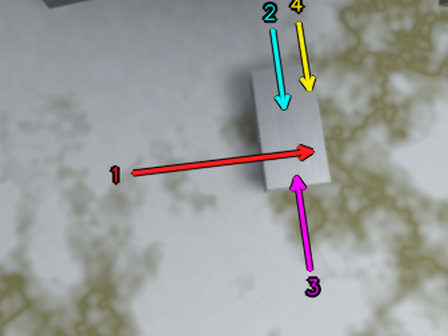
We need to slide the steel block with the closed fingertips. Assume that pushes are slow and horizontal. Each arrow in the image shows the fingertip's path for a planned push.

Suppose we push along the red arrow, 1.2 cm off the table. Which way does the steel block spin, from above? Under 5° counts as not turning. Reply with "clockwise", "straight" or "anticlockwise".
anticlockwise
